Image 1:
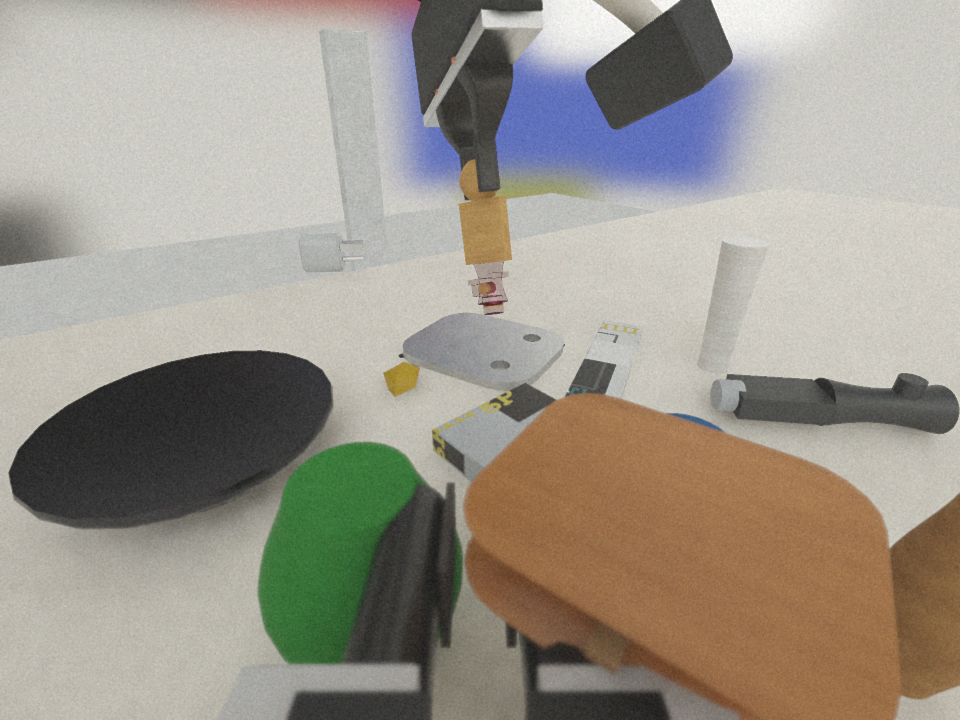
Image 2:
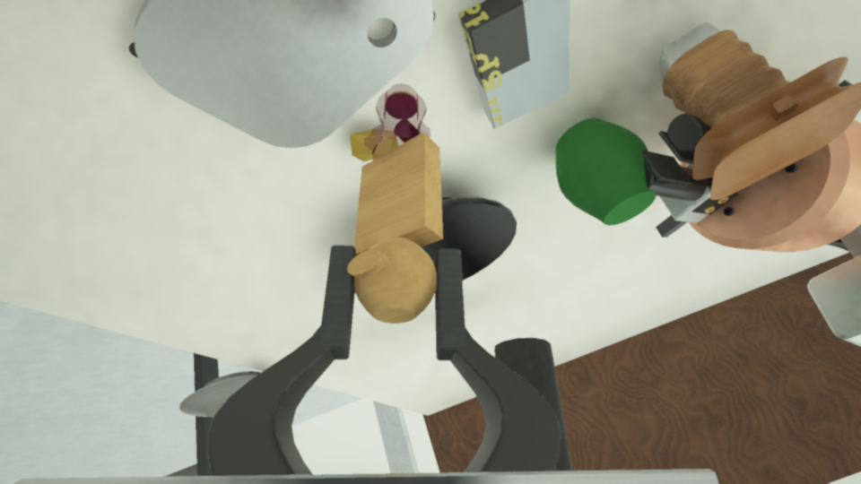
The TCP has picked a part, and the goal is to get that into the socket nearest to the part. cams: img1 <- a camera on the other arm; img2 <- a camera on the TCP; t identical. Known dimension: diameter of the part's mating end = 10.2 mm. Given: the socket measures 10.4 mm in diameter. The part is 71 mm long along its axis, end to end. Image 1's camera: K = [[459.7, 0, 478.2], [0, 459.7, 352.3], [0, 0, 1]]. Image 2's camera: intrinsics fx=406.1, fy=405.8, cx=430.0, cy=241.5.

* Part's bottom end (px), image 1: (494, 313)
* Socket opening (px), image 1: (500, 365)
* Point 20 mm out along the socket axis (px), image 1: (500, 330)
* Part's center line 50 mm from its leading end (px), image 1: (482, 208)
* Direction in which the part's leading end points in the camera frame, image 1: [0.11, 0.97, 0.20]
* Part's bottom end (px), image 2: (401, 97)
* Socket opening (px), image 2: (382, 33)
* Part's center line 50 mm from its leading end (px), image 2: (397, 234)
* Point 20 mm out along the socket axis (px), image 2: (398, 69)
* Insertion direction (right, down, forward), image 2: [-0.31, -0.82, 0.48]
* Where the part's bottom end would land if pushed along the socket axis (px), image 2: (378, 42)
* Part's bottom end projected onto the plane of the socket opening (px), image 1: (493, 364)
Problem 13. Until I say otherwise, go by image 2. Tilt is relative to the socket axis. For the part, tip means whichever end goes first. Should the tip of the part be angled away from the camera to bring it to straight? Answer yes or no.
no
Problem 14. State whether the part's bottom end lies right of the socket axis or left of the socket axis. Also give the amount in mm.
Left, 3 mm
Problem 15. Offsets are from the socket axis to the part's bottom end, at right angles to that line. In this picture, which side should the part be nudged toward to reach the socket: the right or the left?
It should be nudged toward the right.
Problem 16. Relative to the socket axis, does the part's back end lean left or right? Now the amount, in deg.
Left, 17 degrees
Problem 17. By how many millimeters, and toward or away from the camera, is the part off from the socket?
2 mm away from the camera.
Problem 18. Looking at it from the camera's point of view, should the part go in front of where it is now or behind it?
front
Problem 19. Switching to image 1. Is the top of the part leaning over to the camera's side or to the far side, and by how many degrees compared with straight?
To the far side, 16 degrees.
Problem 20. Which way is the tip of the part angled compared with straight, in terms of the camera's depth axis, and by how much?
Toward the camera, 16°
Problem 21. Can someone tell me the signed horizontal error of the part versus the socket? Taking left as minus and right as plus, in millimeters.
-4 mm
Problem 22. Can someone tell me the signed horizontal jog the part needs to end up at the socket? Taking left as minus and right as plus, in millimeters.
+4 mm
